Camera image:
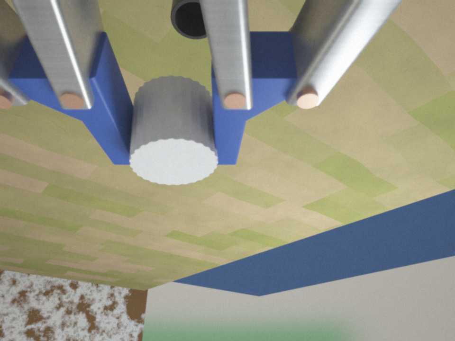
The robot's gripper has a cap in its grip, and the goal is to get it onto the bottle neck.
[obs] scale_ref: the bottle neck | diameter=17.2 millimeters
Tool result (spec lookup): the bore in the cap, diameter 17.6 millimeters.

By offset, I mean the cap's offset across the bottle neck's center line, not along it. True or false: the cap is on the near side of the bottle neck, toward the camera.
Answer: False

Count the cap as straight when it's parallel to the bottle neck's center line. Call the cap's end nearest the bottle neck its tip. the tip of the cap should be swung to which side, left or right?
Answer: right

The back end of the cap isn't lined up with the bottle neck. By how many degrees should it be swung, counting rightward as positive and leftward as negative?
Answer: -5°

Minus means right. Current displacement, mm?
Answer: 4 mm

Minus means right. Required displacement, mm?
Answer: -4 mm
